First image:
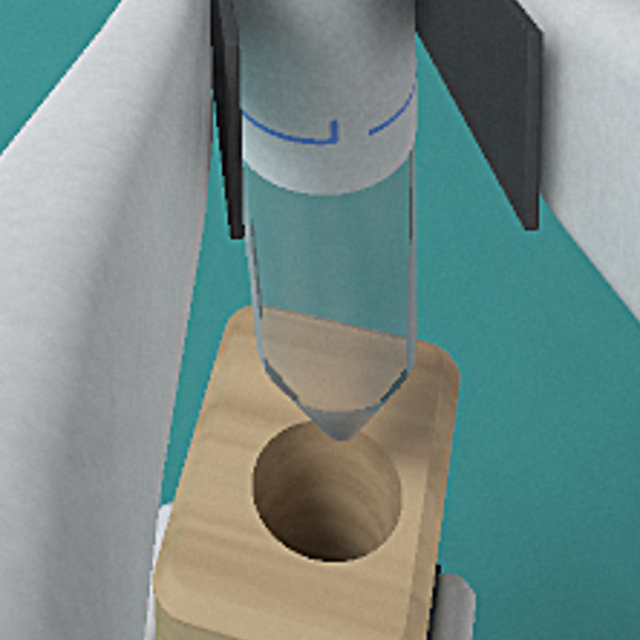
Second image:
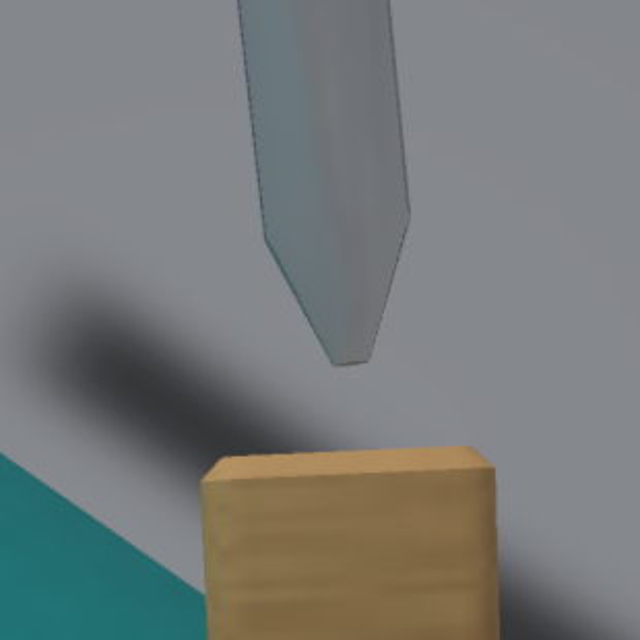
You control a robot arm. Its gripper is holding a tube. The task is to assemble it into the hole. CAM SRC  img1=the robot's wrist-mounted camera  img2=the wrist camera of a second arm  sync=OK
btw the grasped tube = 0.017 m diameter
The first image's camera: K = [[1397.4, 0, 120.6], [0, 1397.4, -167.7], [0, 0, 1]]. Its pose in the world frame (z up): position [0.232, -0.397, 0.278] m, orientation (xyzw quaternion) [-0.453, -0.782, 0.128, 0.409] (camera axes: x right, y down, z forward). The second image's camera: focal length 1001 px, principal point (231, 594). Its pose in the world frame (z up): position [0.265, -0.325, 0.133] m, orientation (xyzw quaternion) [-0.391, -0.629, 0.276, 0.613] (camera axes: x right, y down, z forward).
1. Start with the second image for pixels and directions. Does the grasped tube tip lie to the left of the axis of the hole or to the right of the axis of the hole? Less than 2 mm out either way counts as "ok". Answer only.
ok

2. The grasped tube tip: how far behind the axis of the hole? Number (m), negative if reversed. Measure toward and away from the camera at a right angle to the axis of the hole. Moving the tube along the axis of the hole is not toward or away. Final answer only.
0.002

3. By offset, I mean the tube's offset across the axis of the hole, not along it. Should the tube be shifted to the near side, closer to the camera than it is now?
Yes

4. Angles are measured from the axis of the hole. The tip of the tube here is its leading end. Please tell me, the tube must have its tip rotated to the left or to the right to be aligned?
To the left.

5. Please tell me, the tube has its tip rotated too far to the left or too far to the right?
Too far to the right.
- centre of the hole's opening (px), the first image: (326, 488)
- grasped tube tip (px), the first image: (340, 423)
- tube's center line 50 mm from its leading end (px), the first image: (322, 110)
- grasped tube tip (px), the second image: (351, 363)
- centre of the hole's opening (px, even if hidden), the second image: (348, 457)
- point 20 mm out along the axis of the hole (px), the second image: (342, 282)
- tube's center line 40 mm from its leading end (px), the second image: (313, 5)
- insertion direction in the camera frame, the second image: [0.05, 0.99, 0.09]
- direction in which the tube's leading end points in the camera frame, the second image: [0.12, 0.99, 0.11]
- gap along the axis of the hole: 0.011 m
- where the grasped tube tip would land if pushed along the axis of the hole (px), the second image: (354, 457)
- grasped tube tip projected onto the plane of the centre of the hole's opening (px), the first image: (336, 478)
